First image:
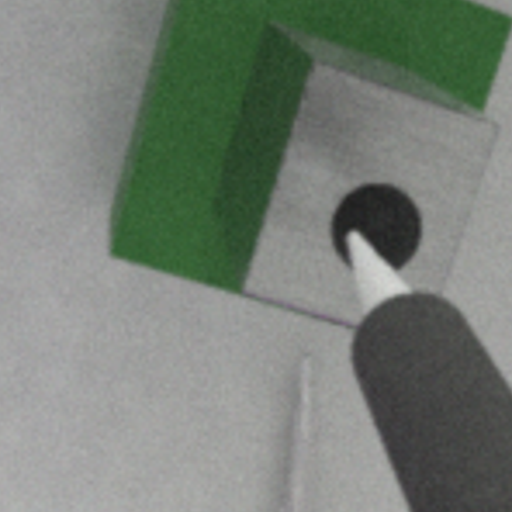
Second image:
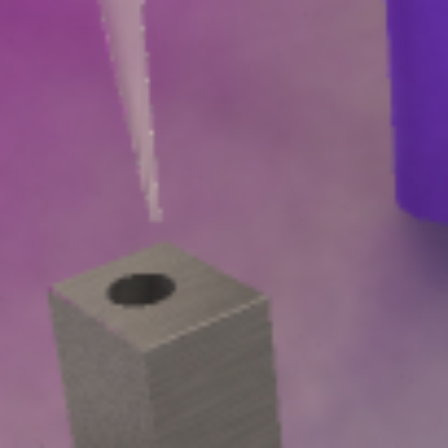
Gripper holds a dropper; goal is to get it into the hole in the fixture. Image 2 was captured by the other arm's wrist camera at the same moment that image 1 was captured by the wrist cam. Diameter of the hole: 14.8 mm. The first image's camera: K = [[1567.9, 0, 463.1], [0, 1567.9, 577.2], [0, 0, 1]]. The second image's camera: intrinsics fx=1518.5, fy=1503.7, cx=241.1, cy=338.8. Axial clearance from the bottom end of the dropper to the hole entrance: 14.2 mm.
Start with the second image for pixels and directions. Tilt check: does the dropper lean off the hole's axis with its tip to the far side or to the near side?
Near side
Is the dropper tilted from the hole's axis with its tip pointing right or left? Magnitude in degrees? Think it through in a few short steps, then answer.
Tip at [155, 219]
30 mm back along its center line: [132, 80]
If it were straight, that would be at [138, 82]
The difference has a component of 5.2 px left
At about 5.11 px/mm, that's 5.2 / 5.11 = 1.0 mm
Its back end leans asin(1.0 / 30) = 2° that way, so its tip points right
Final answer: 2° right
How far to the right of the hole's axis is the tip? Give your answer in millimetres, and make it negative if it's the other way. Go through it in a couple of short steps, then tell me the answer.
Tip at [155, 219], hole at [140, 289]
Gap along the axis ≈ 14.2 mm
Pushed straight in, it lands at [163, 279]
Its miss has a component of 23.5 px right
Scale that way ≈ 4.79 px/mm
Offset = 23.5 / 4.79 = 4.9 mm
Final answer: 4.9
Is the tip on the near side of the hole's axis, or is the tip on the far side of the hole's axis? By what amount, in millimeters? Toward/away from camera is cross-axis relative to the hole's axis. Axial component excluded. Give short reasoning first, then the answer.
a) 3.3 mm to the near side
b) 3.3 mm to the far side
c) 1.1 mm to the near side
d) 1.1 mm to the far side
The second image: tip at [155, 219], hole at [140, 289]
The first image: tip at [353, 238], hole at [376, 229]
Let g be the gap along the axis, d the offset away from the second image's camera, and s the offset to the right in the second image
s ≈ 4.9 mm
In the second image it looks 14.0 mm out along the axis: 0.89 g + 0.46 d = 14.0
In the first image it looks -3.5 mm across the axis (right is positive): -1.0 d - 0.05 s = -3.5
Solving: g = 14.0 mm, d = 3.3 mm
Final answer: b
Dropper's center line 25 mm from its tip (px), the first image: [378, 285]
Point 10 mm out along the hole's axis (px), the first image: [386, 242]
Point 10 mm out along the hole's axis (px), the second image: [135, 247]
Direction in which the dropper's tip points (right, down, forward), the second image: [0.12, 0.88, 0.46]
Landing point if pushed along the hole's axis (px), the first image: [341, 220]
